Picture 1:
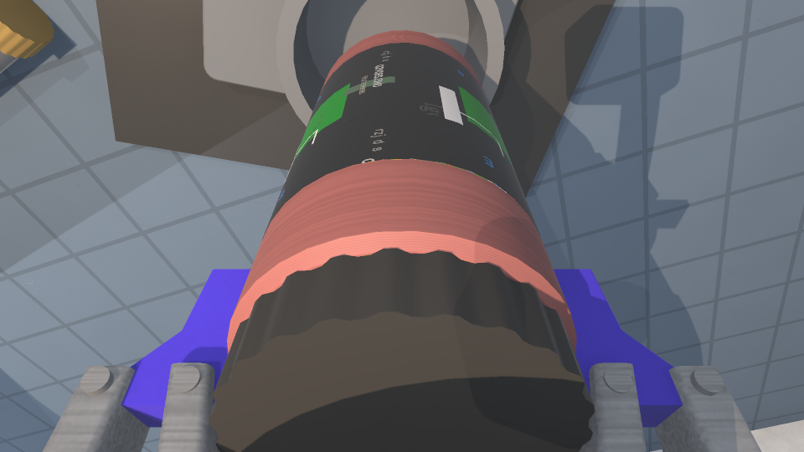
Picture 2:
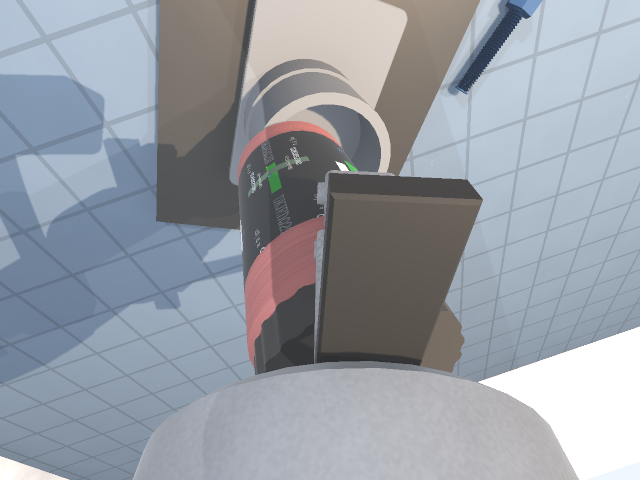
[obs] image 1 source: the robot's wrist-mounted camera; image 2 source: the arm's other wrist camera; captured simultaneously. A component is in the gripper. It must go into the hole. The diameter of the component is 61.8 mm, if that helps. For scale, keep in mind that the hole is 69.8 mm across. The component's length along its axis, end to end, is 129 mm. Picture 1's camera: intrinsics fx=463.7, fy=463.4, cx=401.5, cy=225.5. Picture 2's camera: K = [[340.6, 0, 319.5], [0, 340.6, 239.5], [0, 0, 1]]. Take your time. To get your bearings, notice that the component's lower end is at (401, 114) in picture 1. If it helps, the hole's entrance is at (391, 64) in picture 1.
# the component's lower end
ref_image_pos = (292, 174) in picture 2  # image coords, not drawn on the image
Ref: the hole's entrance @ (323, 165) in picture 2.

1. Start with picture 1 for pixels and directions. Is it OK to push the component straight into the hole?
Not yet. Swing the component's back end 3° right, pivoting on its leading end. Shift the component 19 mm towards the camera. Then guide it straight in.
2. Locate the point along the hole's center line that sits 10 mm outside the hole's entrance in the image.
(392, 73)
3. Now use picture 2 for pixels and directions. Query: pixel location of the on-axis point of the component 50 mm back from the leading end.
(309, 221)
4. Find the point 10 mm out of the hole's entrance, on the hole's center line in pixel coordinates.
(327, 174)
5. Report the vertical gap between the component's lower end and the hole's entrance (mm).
2 mm
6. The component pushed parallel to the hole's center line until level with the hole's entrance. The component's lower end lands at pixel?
(292, 172)
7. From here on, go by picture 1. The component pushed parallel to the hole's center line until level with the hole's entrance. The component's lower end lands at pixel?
(401, 112)
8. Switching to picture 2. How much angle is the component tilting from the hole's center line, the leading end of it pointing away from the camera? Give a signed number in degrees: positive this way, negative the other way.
3
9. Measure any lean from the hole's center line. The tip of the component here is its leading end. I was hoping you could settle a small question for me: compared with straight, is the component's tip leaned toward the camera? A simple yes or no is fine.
No
